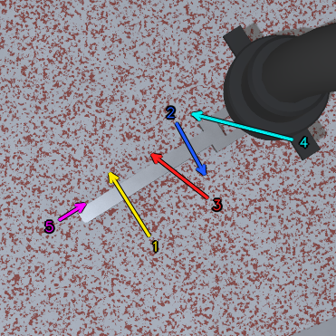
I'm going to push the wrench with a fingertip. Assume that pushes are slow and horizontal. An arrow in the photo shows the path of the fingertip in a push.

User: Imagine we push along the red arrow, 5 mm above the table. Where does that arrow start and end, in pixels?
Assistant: From (207, 197) to (152, 155)

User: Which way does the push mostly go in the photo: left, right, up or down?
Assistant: left

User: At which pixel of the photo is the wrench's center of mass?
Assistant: (166, 163)

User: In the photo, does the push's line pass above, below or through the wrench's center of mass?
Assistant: Through it

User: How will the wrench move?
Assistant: It slides along with almost no turn.
